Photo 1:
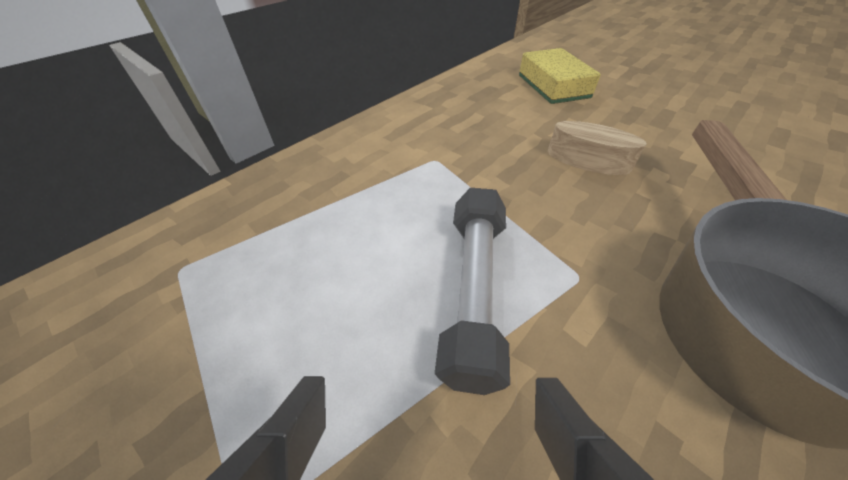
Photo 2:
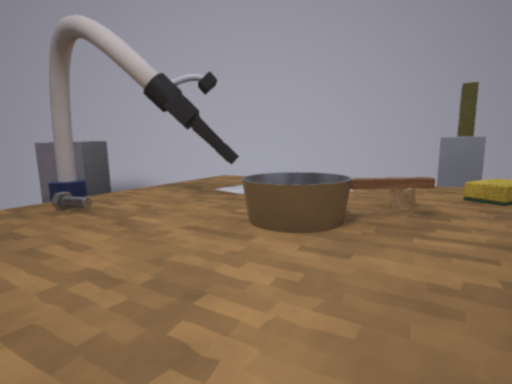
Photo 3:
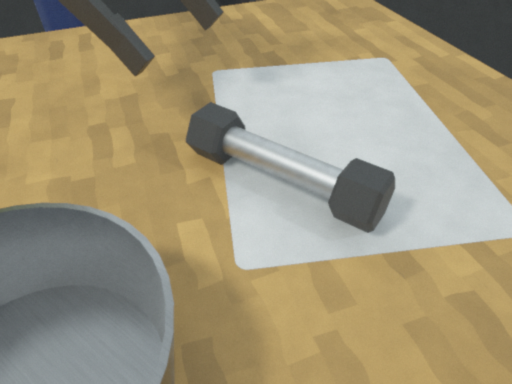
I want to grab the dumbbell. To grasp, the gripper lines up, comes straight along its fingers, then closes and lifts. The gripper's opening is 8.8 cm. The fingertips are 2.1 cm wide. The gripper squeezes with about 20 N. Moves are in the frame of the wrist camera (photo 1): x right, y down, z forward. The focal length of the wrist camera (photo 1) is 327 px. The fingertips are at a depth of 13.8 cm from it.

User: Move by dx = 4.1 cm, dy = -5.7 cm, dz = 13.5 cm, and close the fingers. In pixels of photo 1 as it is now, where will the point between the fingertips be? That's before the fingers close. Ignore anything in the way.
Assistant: (476, 254)

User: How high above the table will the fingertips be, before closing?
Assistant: 1.6 cm

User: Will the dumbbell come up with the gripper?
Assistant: Yes.
